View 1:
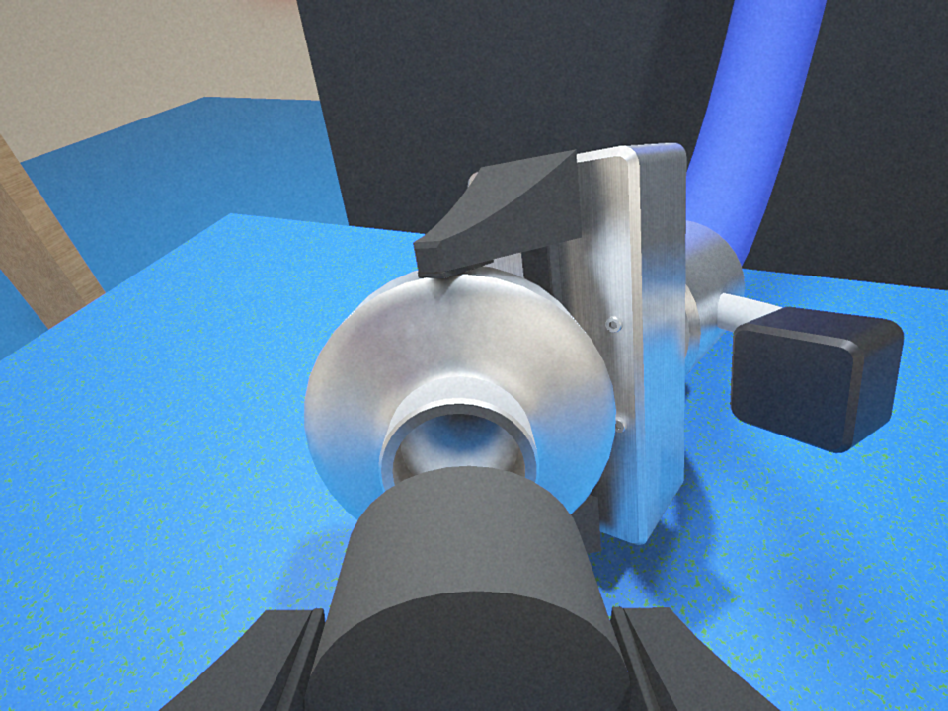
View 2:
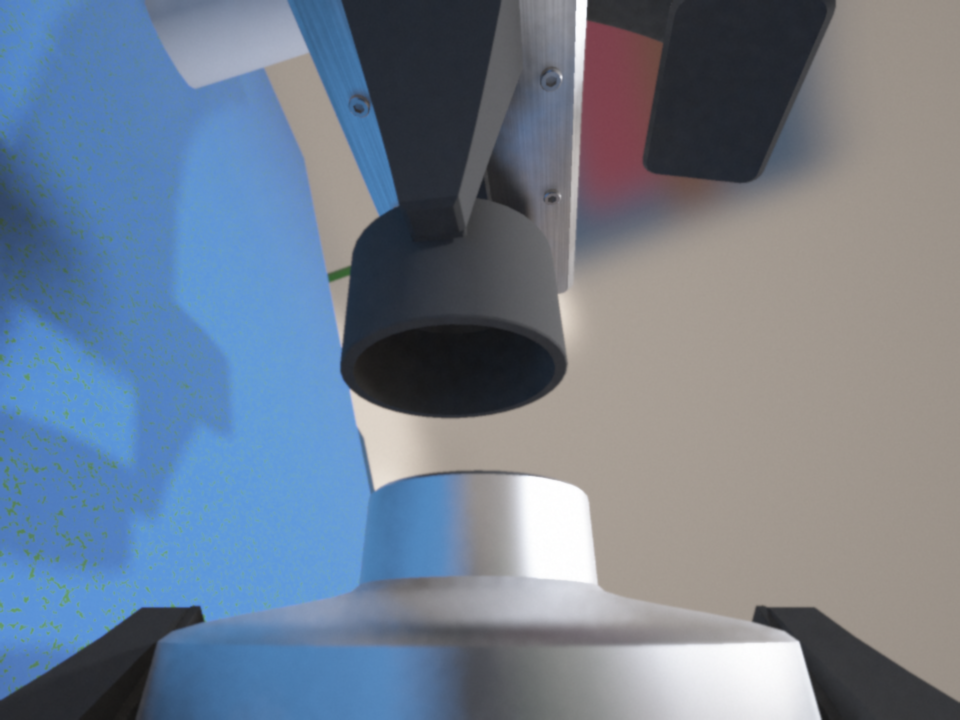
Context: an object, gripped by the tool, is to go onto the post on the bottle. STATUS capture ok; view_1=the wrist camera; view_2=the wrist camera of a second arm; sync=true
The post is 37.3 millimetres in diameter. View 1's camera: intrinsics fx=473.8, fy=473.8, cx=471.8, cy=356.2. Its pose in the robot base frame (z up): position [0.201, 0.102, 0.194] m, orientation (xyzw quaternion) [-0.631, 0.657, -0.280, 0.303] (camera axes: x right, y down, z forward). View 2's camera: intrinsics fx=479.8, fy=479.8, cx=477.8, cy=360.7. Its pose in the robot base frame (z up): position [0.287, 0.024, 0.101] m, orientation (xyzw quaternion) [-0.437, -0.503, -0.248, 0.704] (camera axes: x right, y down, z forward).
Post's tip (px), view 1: [459, 473]
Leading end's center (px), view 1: [465, 564]
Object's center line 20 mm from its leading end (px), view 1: [468, 669]
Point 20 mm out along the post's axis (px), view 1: [457, 532]
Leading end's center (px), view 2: [455, 377]
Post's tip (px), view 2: [478, 500]
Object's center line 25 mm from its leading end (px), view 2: [453, 276]
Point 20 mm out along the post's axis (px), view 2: [478, 396]
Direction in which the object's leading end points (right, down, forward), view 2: [0.04, 0.88, -0.47]
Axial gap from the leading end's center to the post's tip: 23.5 mm
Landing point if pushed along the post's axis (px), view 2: [452, 499]
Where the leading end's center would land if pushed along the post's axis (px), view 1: [465, 489]
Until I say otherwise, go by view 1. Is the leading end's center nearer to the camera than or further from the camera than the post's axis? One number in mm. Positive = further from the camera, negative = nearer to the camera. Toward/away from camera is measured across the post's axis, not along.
4.3
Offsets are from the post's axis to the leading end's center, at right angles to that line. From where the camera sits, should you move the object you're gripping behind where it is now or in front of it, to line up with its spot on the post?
In front
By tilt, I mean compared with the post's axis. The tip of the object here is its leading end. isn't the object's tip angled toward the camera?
yes
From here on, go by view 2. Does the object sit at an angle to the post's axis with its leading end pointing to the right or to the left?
Right
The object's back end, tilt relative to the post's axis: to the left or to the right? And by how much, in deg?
Left, 2°
